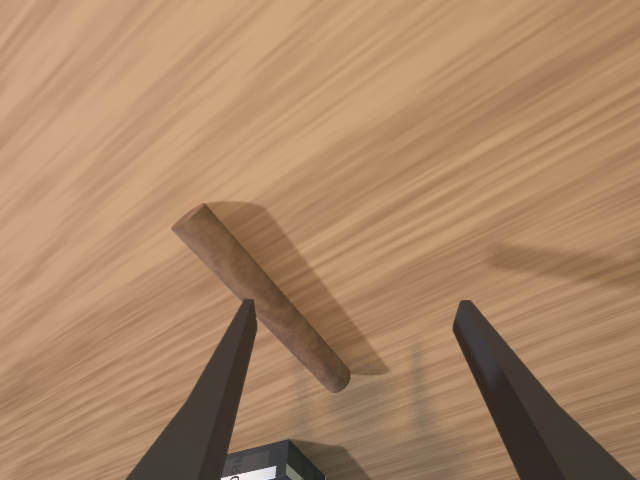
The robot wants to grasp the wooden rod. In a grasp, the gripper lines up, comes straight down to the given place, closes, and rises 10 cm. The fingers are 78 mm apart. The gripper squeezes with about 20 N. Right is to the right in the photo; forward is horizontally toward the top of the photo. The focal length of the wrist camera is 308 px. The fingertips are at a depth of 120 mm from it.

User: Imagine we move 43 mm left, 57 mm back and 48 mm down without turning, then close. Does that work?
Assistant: No.
